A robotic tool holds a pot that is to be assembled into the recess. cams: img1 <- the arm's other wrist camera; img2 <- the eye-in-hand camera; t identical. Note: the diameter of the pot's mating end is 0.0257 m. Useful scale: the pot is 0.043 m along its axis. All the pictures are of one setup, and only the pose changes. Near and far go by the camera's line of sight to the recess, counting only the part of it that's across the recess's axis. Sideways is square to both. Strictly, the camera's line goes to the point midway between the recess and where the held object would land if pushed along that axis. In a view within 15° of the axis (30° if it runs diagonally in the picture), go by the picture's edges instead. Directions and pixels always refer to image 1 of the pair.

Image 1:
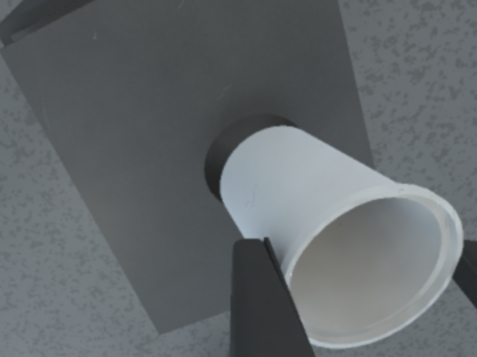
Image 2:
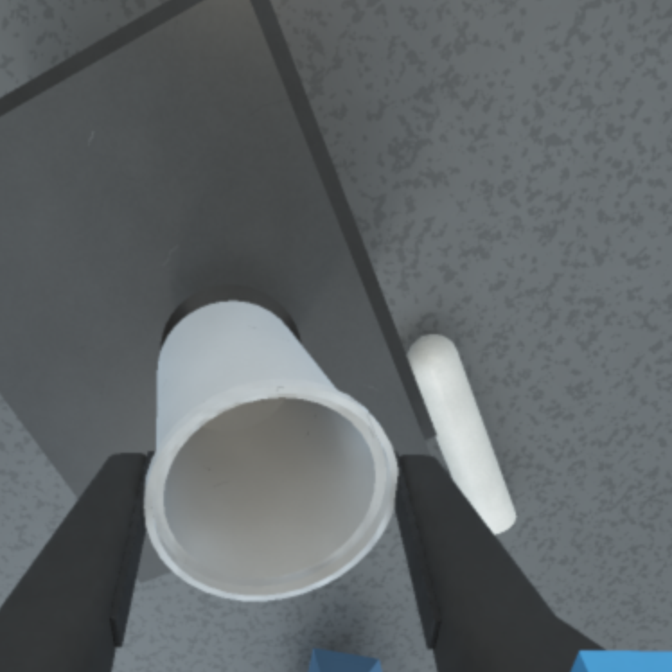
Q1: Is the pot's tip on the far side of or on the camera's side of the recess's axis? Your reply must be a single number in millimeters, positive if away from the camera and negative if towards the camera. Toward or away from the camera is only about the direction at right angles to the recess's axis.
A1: -2.1
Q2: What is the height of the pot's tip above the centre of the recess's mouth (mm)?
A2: 13.5 mm

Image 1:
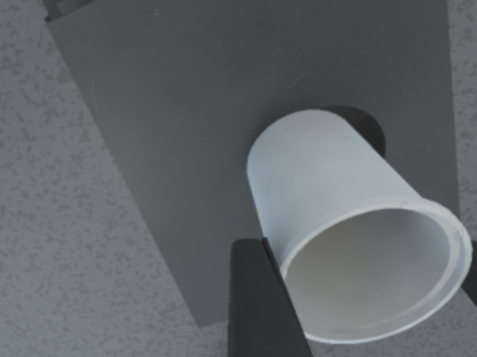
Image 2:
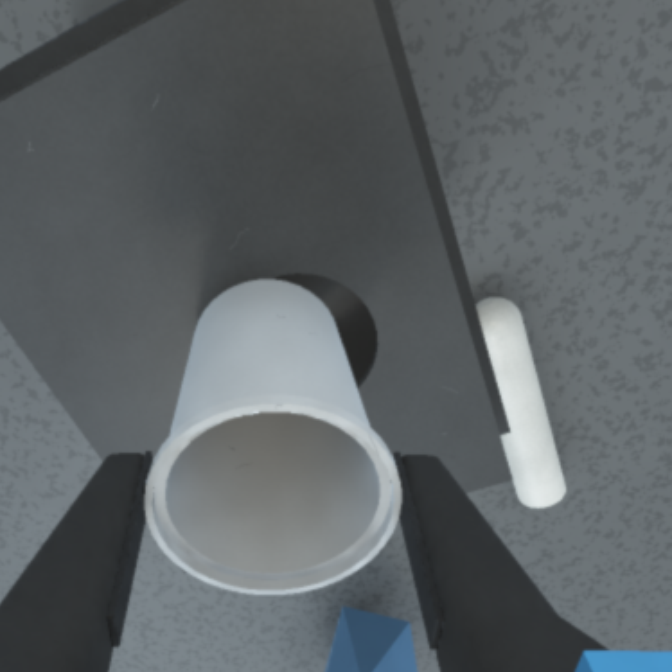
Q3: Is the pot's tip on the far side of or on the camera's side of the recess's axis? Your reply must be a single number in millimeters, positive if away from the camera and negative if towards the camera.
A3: -3.6
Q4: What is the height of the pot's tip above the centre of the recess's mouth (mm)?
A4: 0.8 mm

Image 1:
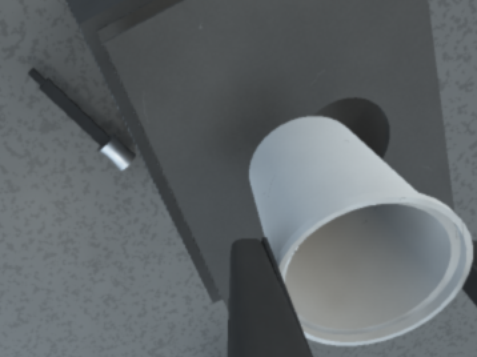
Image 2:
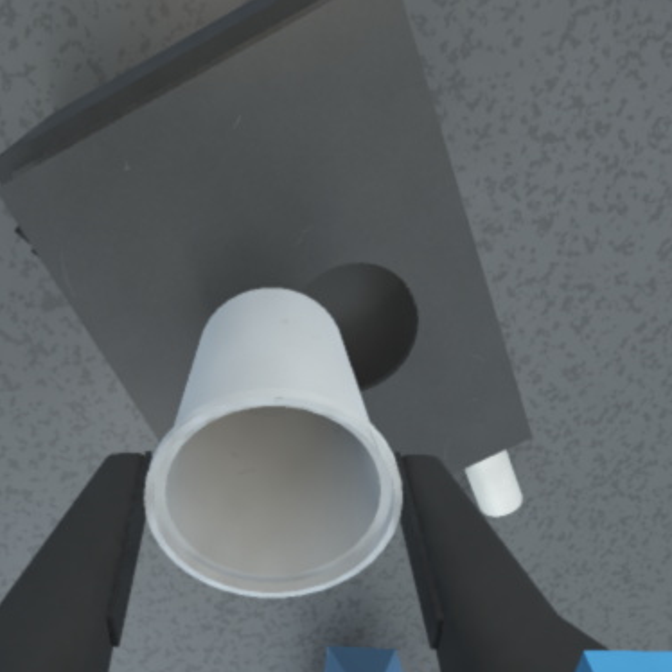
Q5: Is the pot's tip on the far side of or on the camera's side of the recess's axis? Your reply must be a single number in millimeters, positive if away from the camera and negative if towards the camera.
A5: -17.5
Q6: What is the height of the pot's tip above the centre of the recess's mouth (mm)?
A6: 17.4 mm

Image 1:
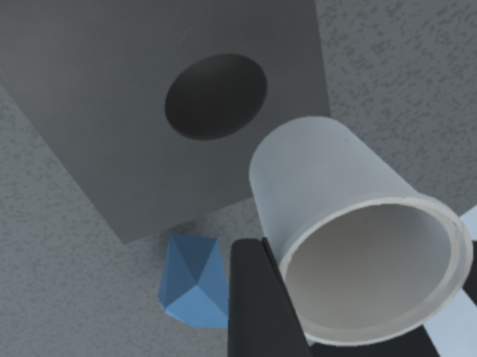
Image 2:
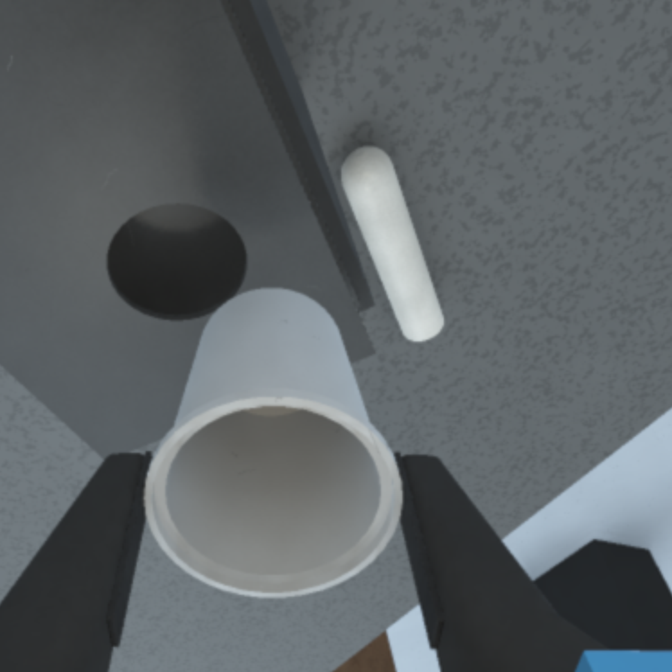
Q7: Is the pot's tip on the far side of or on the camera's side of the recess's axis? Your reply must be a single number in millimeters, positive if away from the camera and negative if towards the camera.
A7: 7.7
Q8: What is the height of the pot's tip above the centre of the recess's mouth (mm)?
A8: 27.1 mm

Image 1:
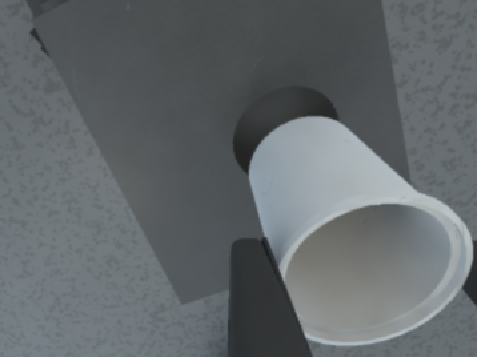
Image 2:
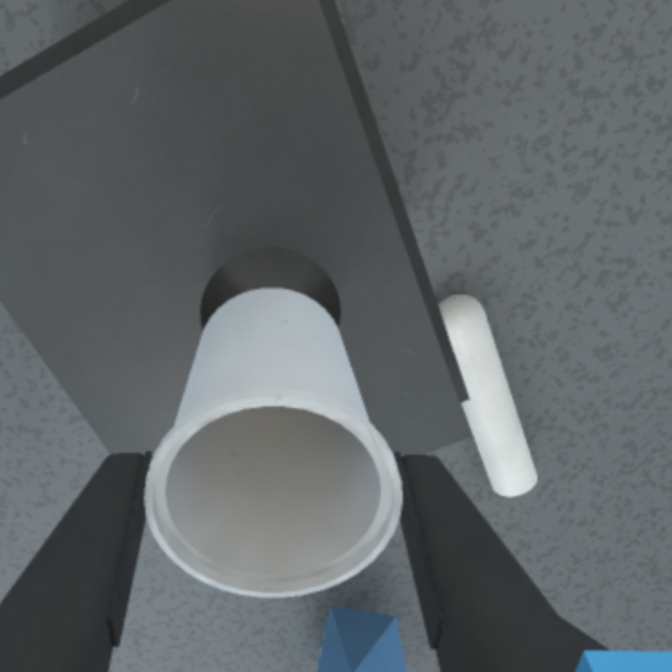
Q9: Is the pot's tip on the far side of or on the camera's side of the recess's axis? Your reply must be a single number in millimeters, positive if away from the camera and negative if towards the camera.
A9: 0.0
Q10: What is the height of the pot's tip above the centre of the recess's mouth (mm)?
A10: 16.9 mm

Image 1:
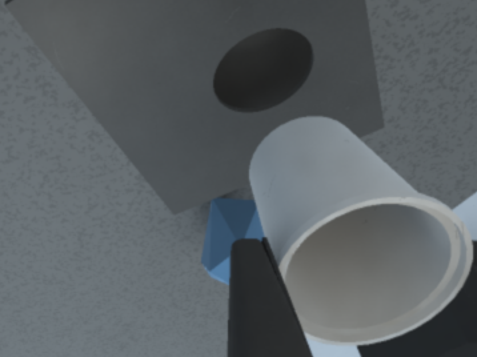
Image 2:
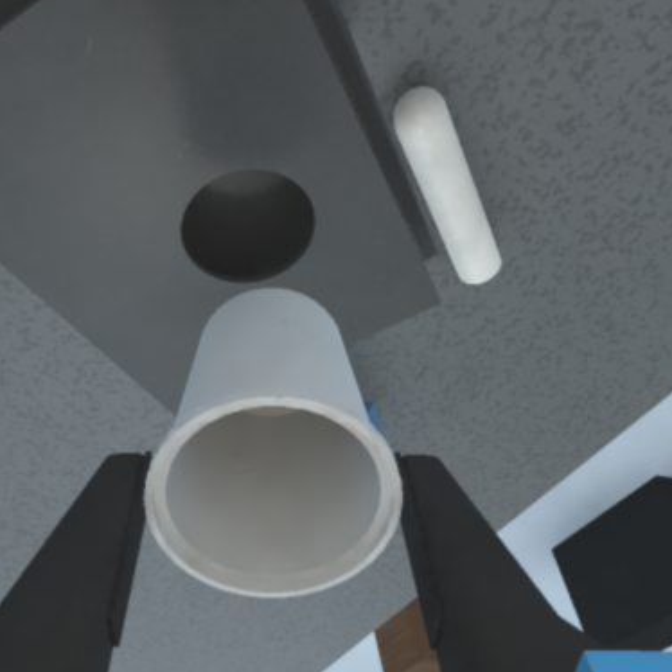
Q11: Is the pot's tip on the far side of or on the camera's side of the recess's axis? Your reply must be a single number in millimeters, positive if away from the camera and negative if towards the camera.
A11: -0.1
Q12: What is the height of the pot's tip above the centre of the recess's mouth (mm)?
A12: 35.4 mm
